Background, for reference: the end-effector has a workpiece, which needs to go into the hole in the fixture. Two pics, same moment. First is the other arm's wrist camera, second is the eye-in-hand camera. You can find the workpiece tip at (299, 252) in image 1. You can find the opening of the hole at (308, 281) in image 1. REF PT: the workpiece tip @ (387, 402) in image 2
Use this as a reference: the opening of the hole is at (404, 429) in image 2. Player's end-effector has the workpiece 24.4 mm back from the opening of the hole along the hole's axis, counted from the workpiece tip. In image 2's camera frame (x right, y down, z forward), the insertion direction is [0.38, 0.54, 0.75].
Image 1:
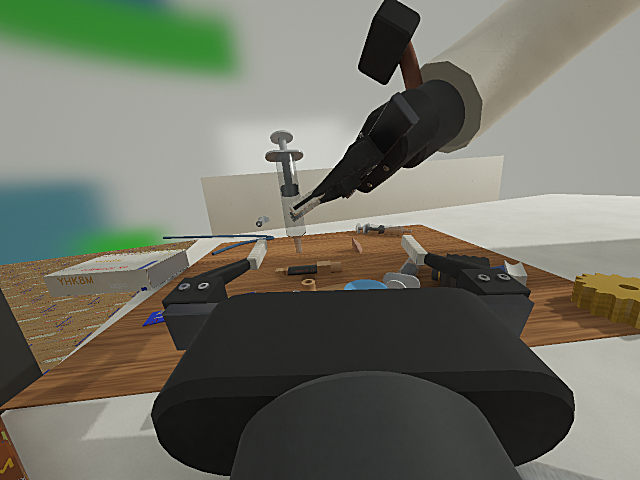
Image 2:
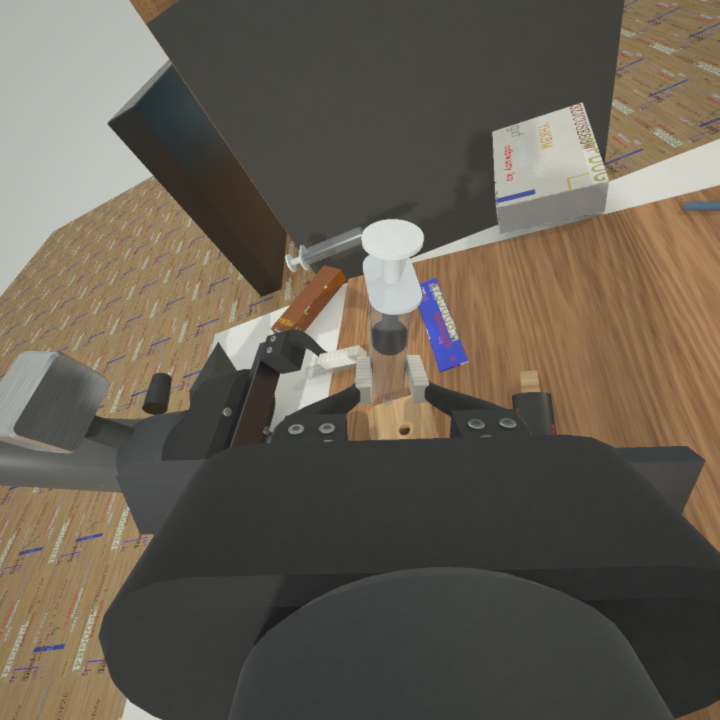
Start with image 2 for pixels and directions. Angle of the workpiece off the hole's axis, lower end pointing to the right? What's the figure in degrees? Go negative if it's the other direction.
-20.7
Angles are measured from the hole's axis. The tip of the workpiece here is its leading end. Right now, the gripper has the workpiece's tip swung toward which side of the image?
Left
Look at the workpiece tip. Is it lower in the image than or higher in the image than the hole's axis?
Higher
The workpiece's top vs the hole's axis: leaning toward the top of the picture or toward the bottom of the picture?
Up
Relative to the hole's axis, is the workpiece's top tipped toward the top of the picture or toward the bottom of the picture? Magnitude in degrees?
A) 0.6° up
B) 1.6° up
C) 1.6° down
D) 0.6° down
B
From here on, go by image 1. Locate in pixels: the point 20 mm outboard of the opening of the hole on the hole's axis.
(305, 257)
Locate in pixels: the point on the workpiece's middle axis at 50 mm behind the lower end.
(289, 187)
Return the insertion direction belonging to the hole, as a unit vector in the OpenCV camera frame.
[0.08, 0.96, 0.26]
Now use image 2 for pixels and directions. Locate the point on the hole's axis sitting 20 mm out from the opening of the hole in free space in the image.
(391, 413)
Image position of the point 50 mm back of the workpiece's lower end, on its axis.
(389, 333)
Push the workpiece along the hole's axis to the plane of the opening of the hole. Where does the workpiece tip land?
(402, 422)
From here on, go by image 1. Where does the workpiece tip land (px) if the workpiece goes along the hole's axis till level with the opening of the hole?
(302, 282)
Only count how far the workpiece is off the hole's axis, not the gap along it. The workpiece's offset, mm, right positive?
-4.3 mm
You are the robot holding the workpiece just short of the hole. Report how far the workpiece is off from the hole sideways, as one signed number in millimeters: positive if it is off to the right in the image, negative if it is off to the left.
-4.3 mm
